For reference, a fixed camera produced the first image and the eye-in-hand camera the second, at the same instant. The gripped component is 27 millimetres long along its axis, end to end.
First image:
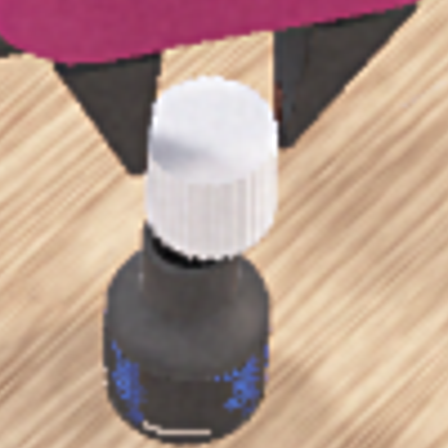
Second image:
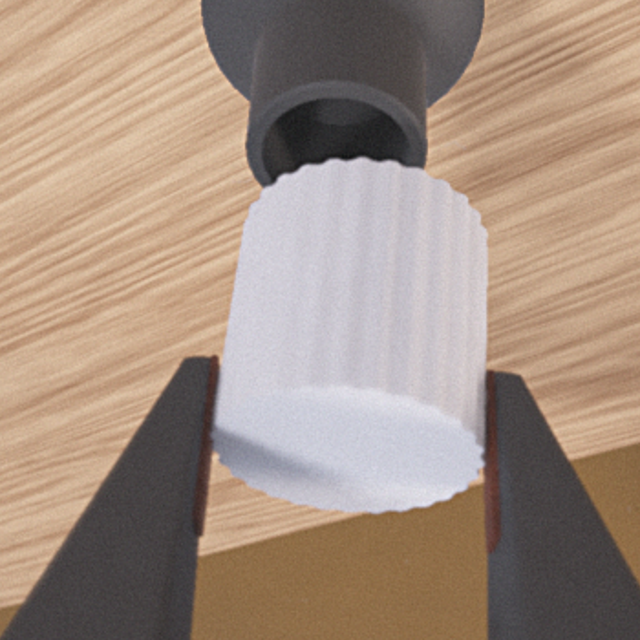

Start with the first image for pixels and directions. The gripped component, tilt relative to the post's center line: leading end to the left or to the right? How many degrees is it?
Right, 2 degrees
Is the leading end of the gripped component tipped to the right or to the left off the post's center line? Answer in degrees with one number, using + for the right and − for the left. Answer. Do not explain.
2
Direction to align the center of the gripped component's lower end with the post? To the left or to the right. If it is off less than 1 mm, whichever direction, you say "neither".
Left
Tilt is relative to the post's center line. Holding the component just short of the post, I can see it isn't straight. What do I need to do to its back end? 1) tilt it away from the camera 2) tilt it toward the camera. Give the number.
1
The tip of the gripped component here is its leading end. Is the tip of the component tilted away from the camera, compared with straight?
Yes
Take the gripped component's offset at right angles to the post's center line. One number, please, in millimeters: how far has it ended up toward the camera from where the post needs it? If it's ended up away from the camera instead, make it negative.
+0.7 mm
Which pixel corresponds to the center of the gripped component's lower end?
(210, 205)
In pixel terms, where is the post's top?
(190, 236)
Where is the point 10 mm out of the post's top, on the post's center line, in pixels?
(191, 207)
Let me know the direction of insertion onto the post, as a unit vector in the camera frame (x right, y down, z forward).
[-0.03, 0.59, 0.80]
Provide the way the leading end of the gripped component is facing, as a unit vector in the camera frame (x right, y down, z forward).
[0.00, 0.54, 0.84]
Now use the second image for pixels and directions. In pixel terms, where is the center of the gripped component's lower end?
(364, 244)
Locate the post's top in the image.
(336, 156)
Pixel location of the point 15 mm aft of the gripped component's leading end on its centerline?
(354, 356)
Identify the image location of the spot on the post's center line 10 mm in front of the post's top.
(333, 220)
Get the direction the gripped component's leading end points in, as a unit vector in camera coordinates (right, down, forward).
[0.09, -0.87, 0.48]
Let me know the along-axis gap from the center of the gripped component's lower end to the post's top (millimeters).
11.8 mm
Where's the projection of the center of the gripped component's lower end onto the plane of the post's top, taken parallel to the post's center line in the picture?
(366, 169)
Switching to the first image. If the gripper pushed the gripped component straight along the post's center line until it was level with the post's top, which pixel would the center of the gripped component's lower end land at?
(209, 239)
